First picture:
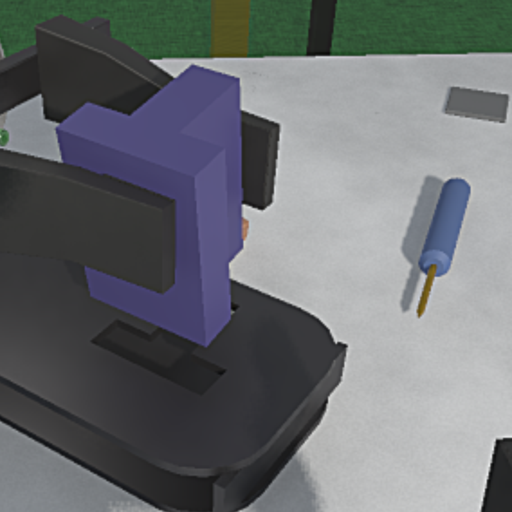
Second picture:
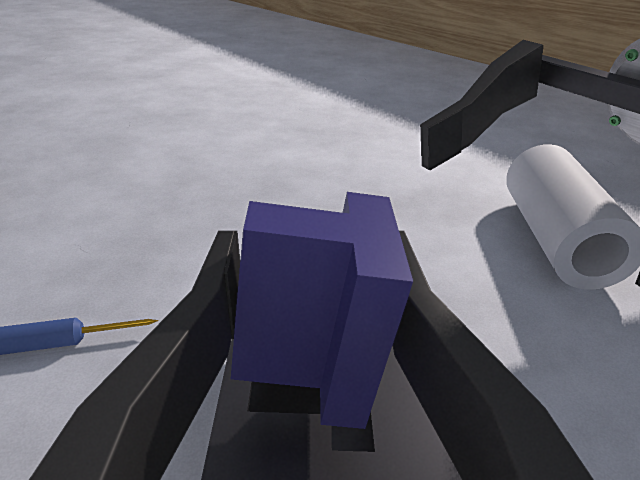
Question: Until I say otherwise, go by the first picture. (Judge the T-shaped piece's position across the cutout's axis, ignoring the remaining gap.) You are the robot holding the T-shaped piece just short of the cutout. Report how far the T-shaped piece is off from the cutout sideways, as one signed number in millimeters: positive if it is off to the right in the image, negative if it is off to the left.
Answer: +0.7 mm

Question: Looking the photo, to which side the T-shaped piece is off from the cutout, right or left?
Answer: Right

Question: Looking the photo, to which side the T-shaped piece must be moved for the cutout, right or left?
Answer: Left

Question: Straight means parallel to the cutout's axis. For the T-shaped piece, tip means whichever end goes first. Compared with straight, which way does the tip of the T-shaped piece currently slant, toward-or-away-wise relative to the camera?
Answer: Away from the camera

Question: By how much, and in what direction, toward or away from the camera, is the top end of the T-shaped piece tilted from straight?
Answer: 5° toward the camera

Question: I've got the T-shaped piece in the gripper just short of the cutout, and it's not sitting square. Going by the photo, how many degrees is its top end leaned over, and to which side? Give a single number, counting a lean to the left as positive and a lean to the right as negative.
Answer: 4°

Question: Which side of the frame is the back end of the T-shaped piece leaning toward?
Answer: Left

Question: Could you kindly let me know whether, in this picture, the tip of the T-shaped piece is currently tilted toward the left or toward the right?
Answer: The tip is tilted toward the right.

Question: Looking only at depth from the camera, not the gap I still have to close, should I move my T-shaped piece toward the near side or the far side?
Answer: Toward the near side.
